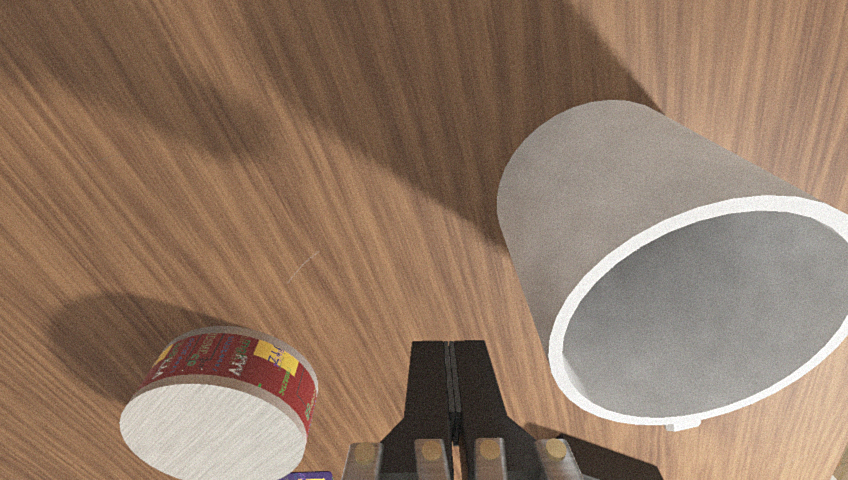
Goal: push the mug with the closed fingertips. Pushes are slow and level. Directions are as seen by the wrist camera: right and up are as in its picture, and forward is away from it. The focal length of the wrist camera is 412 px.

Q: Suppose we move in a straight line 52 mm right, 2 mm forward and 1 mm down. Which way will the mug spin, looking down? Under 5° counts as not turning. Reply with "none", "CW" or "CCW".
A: CCW

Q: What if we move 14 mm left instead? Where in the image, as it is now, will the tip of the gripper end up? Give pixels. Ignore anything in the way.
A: (403, 358)

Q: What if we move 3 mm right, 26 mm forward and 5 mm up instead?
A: (452, 324)
